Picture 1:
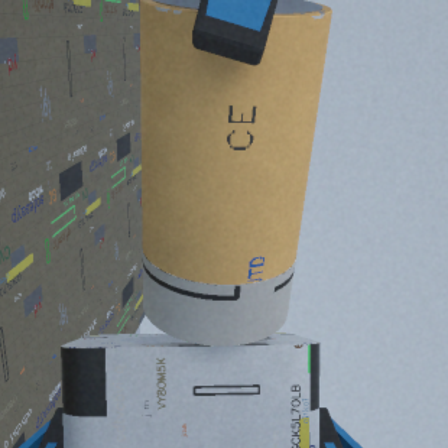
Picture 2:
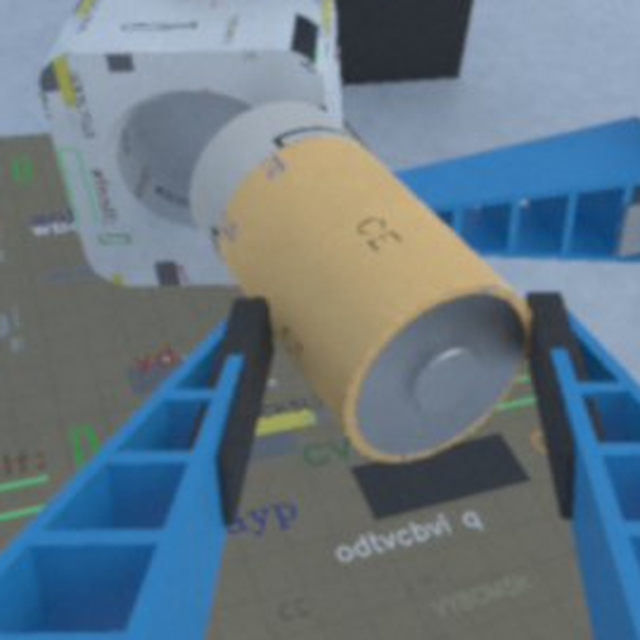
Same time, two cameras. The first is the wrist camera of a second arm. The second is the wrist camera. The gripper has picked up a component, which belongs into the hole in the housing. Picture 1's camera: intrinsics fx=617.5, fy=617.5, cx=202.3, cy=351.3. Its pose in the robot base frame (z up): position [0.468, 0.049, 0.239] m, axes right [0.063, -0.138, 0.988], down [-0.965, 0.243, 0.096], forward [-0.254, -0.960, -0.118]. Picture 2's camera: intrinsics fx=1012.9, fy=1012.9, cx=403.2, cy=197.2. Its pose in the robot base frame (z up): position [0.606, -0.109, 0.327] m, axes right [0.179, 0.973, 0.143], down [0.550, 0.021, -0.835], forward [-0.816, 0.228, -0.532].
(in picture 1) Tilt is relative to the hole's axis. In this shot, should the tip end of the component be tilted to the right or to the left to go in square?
It should be tilted to the right.
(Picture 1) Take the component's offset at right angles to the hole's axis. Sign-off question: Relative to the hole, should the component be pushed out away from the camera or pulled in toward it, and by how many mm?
Out away from the camera, 15.0 mm
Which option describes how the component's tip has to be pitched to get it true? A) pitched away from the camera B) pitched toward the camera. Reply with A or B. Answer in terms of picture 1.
B
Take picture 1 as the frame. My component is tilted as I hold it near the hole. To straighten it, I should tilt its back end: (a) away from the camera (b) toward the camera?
a
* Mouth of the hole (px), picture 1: [196, 338]
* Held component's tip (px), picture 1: [215, 306]
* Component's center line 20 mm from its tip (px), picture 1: [221, 224]
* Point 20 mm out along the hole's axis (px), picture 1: [195, 259]
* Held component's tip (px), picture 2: [271, 178]
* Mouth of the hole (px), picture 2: [201, 171]
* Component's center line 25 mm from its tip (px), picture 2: [331, 248]
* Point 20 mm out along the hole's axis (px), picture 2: [184, 236]
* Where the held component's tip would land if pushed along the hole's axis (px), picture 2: [275, 153]
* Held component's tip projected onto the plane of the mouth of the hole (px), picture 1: [215, 342]
